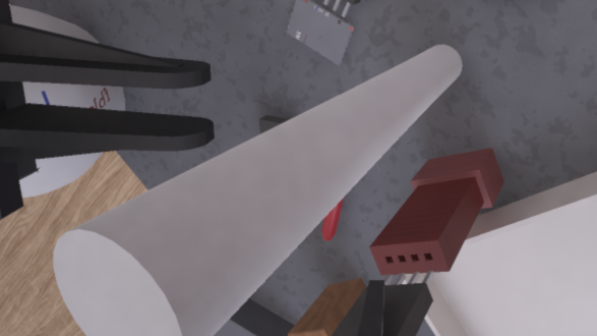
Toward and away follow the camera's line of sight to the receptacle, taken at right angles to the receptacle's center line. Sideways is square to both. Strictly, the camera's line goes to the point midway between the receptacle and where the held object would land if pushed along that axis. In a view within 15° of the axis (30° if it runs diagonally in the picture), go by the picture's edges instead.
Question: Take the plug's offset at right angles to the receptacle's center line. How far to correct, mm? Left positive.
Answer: 3.2 mm
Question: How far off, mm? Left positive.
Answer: -3.2 mm
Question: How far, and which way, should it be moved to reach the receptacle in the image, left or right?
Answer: 3.2 mm left
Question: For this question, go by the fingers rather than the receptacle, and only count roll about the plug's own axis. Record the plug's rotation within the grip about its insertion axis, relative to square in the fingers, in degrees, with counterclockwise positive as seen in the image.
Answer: +23°
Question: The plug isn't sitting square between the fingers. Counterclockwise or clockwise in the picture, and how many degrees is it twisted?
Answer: Counterclockwise, 23°
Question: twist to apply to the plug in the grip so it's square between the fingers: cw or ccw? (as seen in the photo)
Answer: cw
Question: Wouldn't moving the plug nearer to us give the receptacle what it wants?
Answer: No
